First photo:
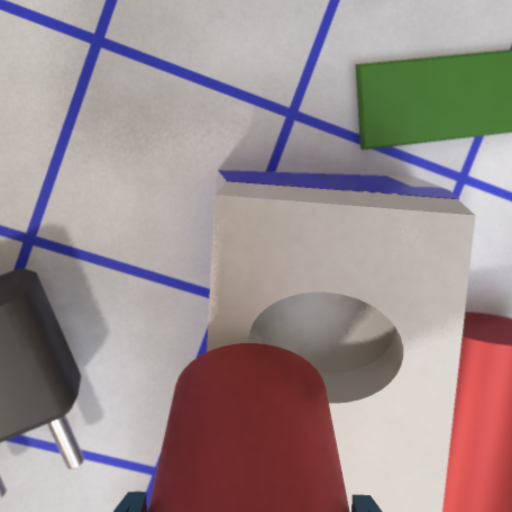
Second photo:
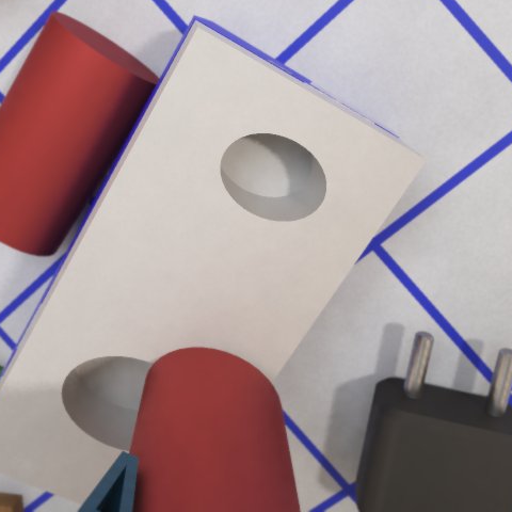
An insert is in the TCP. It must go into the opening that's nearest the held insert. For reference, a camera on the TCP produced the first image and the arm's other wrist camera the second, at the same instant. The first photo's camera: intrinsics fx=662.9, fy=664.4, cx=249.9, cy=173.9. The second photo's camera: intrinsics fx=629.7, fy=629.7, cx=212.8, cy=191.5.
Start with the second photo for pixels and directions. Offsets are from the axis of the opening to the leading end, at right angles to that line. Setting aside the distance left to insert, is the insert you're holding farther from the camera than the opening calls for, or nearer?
Nearer
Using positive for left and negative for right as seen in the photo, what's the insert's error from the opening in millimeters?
-17.4 mm
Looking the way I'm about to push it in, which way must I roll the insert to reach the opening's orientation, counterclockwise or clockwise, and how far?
Clockwise, 3°.
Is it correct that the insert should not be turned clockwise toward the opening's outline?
No
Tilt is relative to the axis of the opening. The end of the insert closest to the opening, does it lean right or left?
It leans right.
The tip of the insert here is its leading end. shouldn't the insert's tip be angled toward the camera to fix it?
yes
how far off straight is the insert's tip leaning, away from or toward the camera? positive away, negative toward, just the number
+7°
